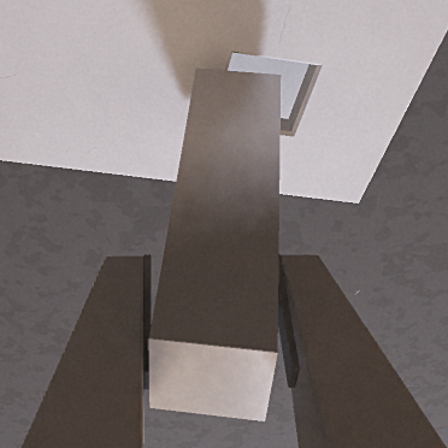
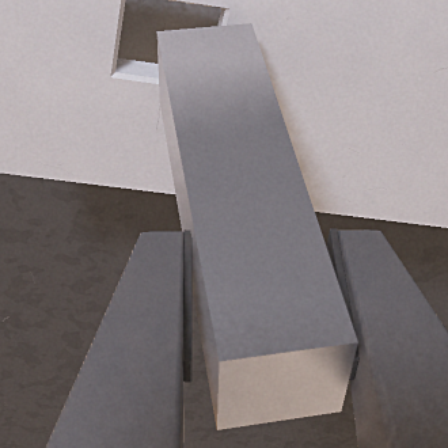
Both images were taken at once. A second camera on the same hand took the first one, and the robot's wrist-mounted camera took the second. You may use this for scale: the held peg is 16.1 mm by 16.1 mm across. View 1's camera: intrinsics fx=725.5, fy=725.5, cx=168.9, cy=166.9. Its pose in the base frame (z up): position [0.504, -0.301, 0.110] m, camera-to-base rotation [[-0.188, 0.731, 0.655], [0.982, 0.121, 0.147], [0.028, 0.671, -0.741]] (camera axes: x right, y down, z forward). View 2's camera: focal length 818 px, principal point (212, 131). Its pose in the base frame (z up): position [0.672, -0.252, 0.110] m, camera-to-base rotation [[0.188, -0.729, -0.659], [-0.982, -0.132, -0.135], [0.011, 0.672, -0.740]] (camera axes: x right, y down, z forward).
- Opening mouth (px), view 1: (263, 96)
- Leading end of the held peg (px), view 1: (235, 105)
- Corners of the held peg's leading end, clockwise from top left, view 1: (195, 68), (280, 74), (272, 141), (193, 134)
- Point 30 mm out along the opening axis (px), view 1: (285, 200)
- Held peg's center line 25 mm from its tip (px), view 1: (227, 191)
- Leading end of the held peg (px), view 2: (204, 64)
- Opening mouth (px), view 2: (168, 44)
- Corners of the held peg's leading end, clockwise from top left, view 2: (156, 31), (251, 23), (247, 95), (159, 103)
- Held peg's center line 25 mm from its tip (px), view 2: (229, 166)
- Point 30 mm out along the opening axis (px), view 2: (162, 162)
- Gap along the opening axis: 4.6 mm
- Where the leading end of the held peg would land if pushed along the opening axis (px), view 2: (204, 49)
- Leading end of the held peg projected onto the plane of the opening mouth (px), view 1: (232, 92)
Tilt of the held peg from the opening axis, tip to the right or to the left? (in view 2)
Left
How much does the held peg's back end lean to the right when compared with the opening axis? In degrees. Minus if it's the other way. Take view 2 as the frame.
9
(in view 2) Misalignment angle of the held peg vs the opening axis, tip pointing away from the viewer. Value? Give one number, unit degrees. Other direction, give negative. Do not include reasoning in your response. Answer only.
-1
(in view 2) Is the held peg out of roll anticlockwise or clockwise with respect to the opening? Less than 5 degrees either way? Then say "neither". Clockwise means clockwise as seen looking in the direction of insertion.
Anticlockwise
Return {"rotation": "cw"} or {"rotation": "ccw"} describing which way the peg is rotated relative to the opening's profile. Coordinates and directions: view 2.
{"rotation": "ccw"}
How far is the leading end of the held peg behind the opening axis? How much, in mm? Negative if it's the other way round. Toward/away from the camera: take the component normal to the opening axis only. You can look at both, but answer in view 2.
0.9
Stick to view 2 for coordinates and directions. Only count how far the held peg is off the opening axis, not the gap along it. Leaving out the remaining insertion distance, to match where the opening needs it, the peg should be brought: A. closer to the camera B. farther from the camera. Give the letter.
A
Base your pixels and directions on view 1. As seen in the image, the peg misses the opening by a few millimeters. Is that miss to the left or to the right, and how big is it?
To the left, 6.0 mm
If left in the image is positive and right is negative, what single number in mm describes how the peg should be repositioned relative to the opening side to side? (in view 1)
-6.0 mm
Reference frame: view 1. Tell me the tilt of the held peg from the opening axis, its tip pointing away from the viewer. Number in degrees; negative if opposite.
3
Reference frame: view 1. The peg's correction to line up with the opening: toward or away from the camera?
Away
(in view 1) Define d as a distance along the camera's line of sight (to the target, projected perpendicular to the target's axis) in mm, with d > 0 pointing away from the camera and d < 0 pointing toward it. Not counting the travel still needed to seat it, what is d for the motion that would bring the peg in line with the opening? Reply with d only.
2.5
